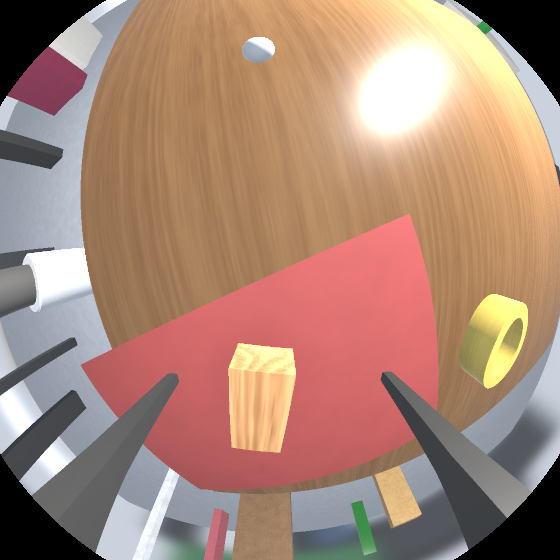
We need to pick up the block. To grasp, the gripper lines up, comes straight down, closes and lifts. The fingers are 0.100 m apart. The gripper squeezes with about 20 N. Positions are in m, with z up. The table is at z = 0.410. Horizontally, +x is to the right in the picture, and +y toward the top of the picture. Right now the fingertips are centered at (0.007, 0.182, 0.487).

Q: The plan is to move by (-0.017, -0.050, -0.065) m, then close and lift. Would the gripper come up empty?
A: No
